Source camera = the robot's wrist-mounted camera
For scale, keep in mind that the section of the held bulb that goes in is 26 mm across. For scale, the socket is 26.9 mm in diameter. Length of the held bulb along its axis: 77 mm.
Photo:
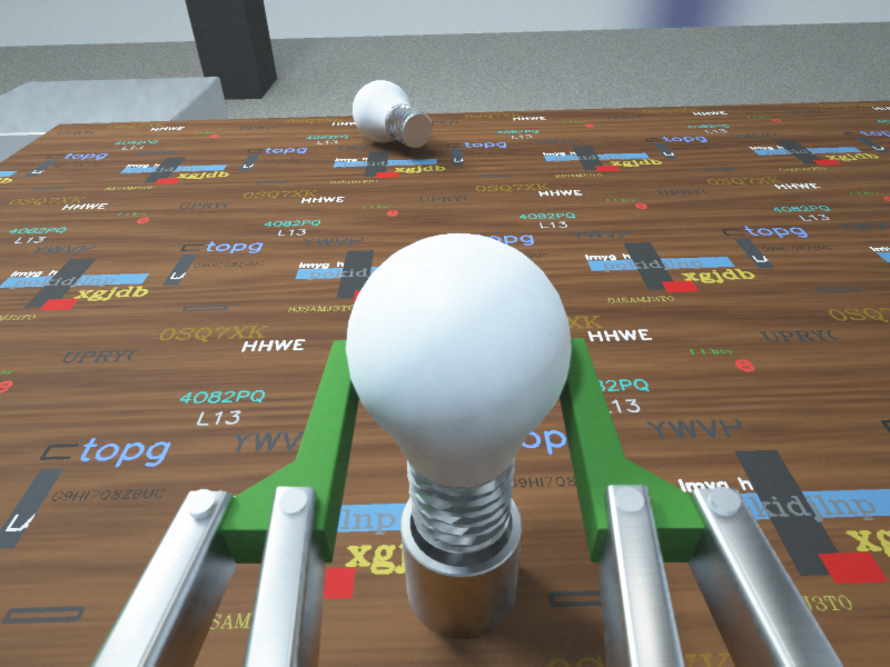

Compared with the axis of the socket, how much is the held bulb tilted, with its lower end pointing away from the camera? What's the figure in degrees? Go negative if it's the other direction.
0.0

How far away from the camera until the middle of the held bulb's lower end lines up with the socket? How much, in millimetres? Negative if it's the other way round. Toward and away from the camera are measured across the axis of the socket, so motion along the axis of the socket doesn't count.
0.1

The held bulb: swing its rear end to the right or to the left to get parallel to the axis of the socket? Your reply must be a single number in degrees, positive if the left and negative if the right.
-0.4

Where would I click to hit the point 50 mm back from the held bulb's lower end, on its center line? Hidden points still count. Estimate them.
[458, 362]

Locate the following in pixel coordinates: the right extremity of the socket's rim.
[512, 520]

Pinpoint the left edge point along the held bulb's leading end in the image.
[416, 512]

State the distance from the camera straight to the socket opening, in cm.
16.7 cm

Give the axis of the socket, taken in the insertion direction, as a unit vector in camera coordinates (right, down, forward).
[0.02, 0.80, 0.60]

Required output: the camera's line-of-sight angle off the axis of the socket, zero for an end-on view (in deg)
36.1°

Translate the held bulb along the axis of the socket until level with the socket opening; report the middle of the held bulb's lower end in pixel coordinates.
[461, 520]
